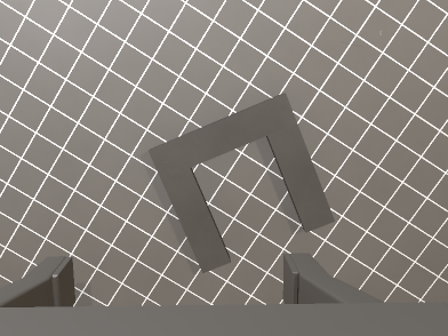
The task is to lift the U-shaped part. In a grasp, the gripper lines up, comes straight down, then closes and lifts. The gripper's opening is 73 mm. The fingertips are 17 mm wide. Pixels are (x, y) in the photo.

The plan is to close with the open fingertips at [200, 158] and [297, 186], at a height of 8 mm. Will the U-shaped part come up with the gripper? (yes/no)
no
